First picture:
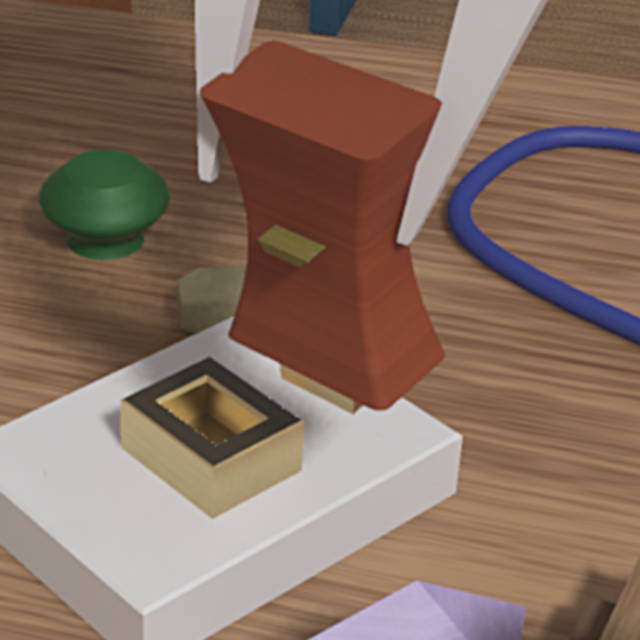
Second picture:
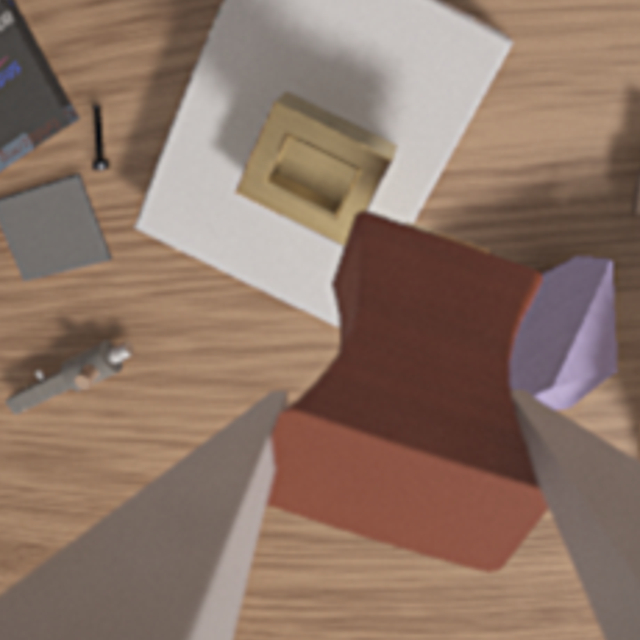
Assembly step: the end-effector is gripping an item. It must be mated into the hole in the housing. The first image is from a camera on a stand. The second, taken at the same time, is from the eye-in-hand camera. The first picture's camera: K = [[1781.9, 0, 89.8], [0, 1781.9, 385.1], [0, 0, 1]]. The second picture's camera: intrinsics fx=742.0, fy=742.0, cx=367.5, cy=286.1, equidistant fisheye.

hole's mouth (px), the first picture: (211, 409)
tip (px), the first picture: (337, 380)
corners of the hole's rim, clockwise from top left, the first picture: (161, 400), (206, 378), (262, 417), (216, 441)
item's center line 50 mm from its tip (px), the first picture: (323, 177)
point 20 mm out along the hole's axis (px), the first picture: (212, 334)
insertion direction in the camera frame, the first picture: [0.03, 0.80, 0.59]
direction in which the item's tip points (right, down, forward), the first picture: [0.14, 0.74, 0.66]
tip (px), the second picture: (438, 258)
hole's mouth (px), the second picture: (311, 176)
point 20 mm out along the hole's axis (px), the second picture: (295, 203)
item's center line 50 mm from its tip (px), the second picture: (413, 419)
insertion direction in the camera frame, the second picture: [0.10, -0.43, 0.90]
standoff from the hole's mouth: 24.2 mm
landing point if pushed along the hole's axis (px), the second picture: (440, 219)
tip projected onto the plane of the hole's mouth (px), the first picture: (330, 473)

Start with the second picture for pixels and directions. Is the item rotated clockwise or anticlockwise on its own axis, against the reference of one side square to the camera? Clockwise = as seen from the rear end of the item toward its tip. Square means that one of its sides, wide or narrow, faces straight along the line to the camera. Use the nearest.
clockwise

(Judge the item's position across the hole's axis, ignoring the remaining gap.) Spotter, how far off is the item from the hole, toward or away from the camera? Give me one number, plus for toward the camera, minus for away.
-1.4 mm

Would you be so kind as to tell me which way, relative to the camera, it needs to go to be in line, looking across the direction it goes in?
Toward the camera

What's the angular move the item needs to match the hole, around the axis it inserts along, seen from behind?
8 degrees clockwise

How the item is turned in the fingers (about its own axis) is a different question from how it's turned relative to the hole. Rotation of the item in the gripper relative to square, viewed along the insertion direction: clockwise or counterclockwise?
Clockwise

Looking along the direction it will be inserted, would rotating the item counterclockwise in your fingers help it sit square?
Yes

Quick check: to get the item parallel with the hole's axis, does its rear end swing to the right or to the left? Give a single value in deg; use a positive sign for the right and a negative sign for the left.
1

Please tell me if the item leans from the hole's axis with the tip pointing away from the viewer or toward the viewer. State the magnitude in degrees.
toward, 8°

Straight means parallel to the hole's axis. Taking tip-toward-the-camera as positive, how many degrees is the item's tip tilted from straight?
8 degrees

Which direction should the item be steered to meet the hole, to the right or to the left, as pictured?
It should be steered to the left.

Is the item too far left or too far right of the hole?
right

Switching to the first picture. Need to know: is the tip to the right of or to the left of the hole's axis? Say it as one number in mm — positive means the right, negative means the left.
25.9

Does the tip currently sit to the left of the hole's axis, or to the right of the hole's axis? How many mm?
right, 25.9 mm

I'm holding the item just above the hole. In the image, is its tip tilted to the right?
Yes

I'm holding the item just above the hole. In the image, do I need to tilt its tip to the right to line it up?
No
